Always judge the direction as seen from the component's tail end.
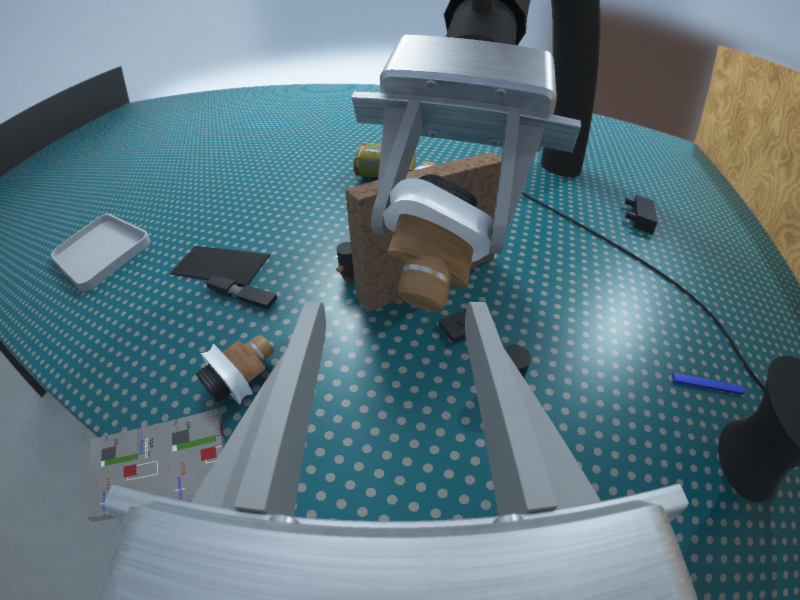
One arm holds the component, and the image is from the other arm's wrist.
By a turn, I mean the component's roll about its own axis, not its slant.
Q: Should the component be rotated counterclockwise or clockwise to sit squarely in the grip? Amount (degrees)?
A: Clockwise, 30.6°

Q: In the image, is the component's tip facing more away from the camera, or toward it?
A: Toward
